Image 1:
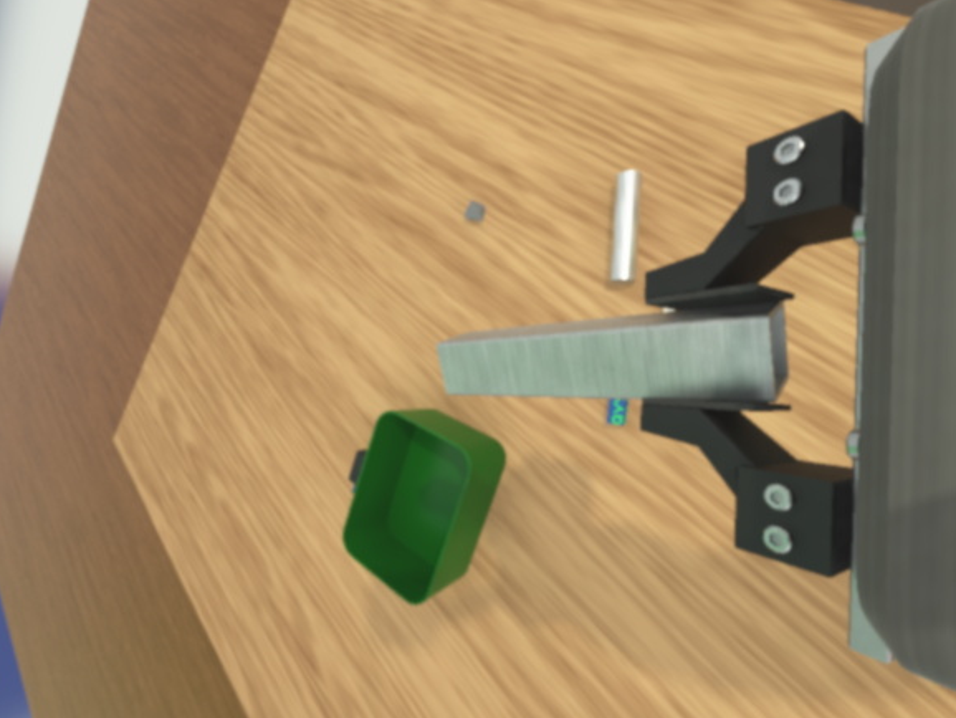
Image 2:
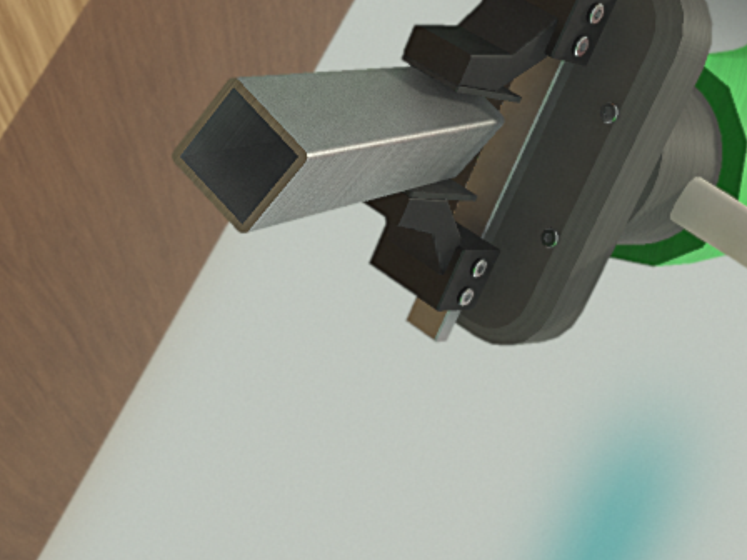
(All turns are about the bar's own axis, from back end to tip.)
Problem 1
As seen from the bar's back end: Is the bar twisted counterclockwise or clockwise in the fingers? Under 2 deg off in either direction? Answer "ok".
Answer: counterclockwise

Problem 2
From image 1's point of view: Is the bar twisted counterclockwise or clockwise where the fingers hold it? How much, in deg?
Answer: counterclockwise, 18.6 deg

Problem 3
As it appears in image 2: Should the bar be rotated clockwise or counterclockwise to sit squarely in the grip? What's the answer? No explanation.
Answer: counterclockwise
